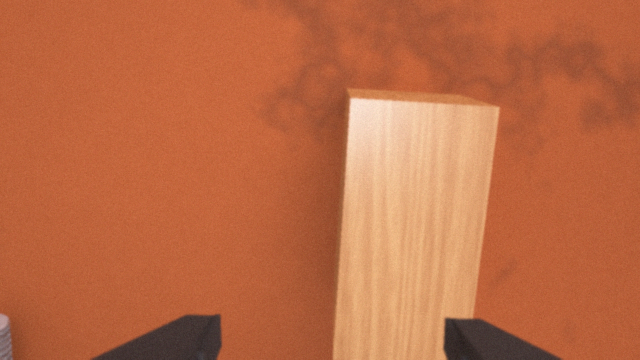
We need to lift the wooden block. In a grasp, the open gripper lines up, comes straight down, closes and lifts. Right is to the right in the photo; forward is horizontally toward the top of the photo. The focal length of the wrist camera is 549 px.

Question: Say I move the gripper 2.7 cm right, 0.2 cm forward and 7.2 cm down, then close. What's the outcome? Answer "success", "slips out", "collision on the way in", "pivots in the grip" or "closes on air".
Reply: success

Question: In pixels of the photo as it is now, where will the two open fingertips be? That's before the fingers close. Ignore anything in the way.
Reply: (332, 231) and (479, 233)
